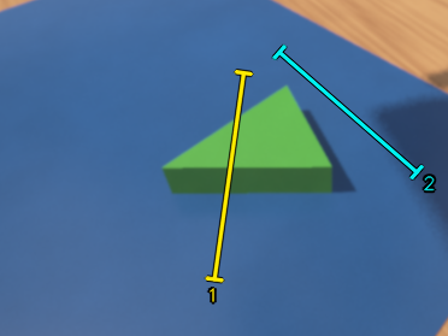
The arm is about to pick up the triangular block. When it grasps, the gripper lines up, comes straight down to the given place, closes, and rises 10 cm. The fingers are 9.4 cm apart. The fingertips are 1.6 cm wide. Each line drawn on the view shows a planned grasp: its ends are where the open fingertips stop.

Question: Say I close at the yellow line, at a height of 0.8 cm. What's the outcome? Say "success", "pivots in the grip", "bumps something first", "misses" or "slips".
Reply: success
